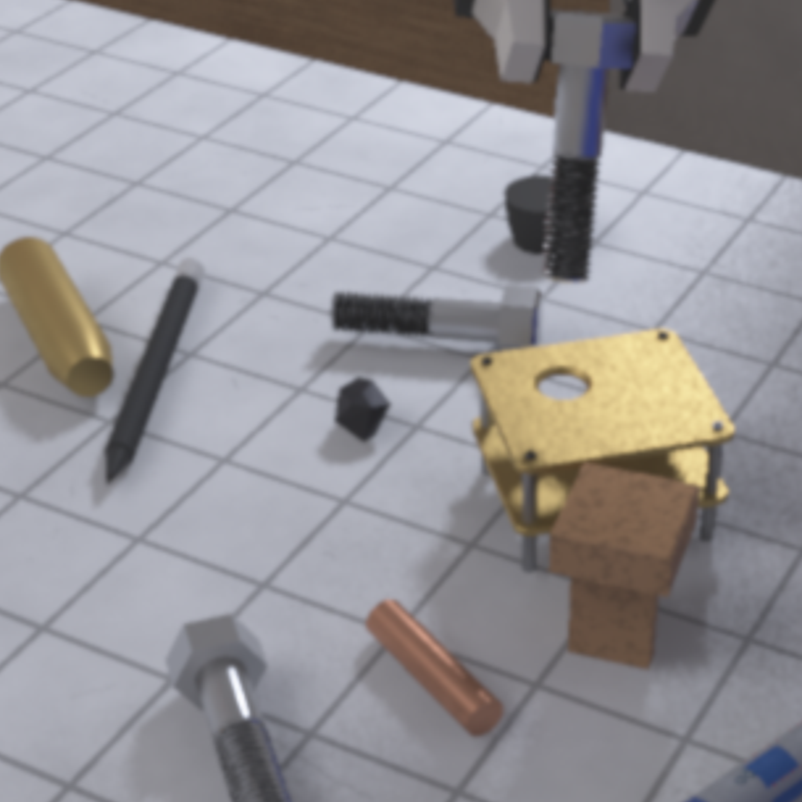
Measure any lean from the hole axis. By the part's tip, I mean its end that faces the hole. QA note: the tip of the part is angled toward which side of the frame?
Left
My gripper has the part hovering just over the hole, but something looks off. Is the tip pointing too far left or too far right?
Too far left.
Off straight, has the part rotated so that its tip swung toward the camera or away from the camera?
Toward the camera
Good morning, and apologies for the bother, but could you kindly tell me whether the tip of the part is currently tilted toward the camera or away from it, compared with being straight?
Toward
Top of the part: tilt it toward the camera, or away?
Toward
